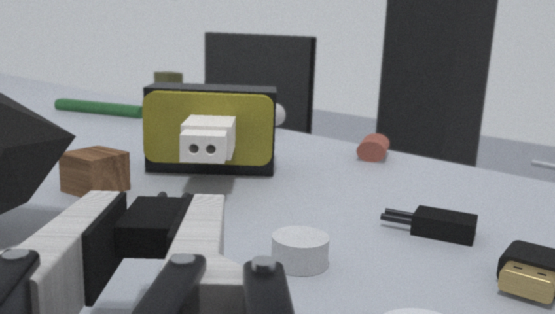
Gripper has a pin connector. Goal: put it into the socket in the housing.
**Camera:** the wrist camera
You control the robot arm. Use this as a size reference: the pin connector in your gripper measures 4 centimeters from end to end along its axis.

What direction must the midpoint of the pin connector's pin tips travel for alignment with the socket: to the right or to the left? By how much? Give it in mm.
0 mm
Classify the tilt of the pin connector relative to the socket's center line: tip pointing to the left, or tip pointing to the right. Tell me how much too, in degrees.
0°
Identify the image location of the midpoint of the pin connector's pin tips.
[174, 196]
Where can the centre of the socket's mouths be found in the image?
[202, 149]
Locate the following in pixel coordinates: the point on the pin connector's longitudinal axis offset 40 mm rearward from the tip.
[147, 243]
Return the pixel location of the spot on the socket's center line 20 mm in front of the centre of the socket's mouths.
[196, 159]
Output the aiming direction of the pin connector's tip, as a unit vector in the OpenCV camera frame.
[-0.02, -0.24, 0.97]
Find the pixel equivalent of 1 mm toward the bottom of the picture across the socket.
2.1
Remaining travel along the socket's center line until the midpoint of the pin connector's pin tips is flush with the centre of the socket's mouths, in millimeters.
Unclear when looking along the axis: about 55 to 81 mm. A side view would settle it.
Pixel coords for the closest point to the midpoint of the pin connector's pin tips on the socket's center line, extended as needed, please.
[174, 196]
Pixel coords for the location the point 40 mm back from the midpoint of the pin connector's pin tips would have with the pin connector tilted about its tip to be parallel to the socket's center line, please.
[147, 243]
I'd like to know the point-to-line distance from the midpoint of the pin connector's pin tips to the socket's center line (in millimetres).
0 mm
